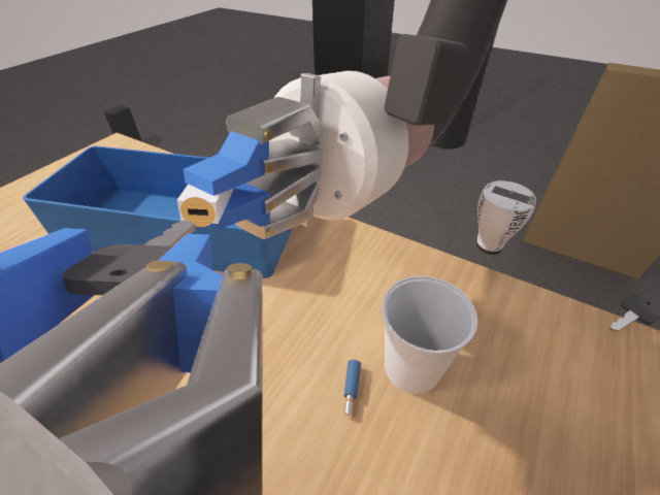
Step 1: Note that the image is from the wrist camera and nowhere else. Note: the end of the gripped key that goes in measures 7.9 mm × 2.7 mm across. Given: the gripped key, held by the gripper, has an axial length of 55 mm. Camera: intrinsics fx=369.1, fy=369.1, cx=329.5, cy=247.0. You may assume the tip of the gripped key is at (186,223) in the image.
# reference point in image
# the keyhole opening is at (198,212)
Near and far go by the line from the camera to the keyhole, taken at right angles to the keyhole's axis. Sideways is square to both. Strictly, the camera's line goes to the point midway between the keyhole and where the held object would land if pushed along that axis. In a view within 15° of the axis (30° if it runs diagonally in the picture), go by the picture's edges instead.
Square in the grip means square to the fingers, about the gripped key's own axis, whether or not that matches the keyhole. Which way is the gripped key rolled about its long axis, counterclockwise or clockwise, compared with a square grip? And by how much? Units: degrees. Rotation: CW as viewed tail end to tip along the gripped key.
0 deg

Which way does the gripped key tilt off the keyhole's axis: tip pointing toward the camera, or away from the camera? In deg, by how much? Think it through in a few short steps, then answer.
Tip at (186,223)
50 mm back along its center line: (119,279)
If it were straight, that would be at (128,321)
The difference has a component of 30.2 px toward the camera
At about 2.77 px/mm, that's 30.2 / 2.77 = 10.9 mm
Its tail end leans asin(10.9 / 50) = 13° that way, so its tip points away from the camera
So: Away, 13 deg

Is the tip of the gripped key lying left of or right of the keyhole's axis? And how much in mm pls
Left, 1.5 mm

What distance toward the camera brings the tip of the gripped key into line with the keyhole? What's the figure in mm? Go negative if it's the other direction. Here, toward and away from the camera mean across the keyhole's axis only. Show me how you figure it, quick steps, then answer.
Tip at (186,223), keyhole at (198,212)
Gap along the axis ≈ 15.0 mm
Pushed straight in, it lands at (197,205)
Its miss has a component of 6.1 px toward the camera
Scale that way ≈ 2.06 px/mm
Offset = 6.1 / 2.06 = 3.0 mm
So: -3.0

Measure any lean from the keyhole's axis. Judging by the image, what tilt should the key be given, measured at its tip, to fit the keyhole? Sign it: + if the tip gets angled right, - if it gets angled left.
-8°

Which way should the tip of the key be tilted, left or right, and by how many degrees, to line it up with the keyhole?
Left, 8 degrees

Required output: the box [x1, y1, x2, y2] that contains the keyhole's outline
[187, 208, 208, 215]
